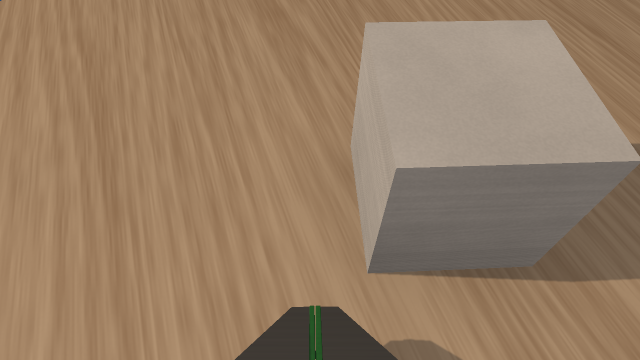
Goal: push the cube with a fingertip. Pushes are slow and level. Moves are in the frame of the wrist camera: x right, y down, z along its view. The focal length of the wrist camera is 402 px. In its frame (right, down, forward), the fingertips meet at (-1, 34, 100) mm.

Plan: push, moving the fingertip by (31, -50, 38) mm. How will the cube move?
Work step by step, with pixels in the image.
The push goes from (314, 317) to (408, 134).
In the image, it goes mostly up.
The center of mass is at (453, 151). Projected to the push's height, it's at (448, 163).
The push's line passes left of the center of mass.
Pushing up, left of the center of mass, turns it clockwise.
Answer: It slides, and turns clockwise by about 25° (seen from above).
